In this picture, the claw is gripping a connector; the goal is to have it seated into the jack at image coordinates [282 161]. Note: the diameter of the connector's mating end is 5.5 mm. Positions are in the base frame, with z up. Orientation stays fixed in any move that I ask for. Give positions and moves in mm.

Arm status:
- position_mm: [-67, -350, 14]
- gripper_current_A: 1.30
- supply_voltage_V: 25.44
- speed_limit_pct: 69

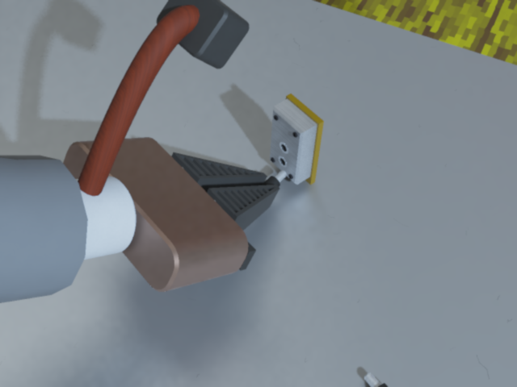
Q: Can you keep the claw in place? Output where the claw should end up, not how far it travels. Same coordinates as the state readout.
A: [-67, -350, 14]
